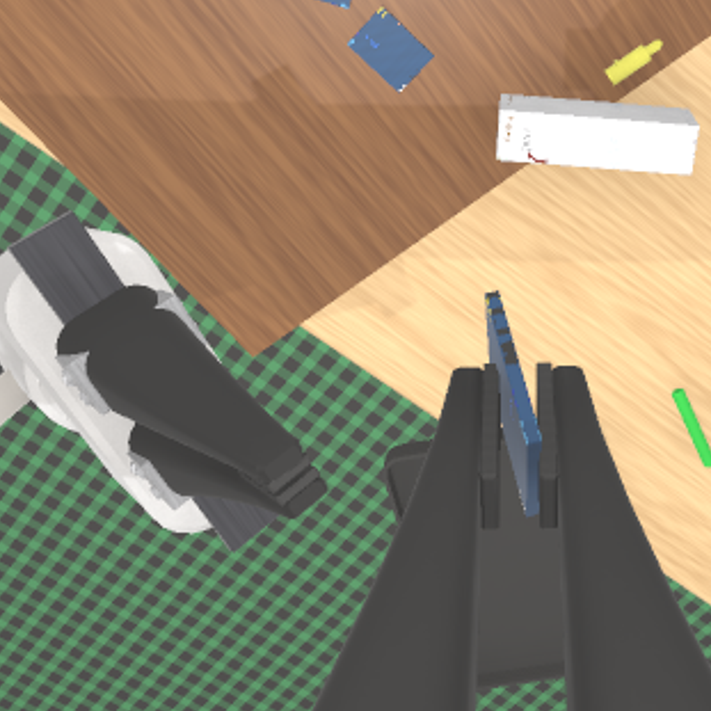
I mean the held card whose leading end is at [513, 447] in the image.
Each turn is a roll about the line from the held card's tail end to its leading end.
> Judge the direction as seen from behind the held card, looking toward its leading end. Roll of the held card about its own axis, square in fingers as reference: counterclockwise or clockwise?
Counterclockwise
